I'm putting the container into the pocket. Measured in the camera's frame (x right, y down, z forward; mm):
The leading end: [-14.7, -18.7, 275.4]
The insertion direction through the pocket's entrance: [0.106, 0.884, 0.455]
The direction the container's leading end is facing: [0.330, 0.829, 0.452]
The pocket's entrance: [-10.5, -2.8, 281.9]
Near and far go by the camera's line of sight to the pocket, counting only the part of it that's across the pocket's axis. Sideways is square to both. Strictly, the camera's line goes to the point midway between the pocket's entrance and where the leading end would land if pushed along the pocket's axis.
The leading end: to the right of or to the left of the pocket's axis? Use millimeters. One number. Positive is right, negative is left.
-2.2
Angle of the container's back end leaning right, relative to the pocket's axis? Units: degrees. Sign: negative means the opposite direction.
-13
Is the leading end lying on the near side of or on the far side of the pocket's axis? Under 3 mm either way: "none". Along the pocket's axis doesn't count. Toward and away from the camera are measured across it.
none
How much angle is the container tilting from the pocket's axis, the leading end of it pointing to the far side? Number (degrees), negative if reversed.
0
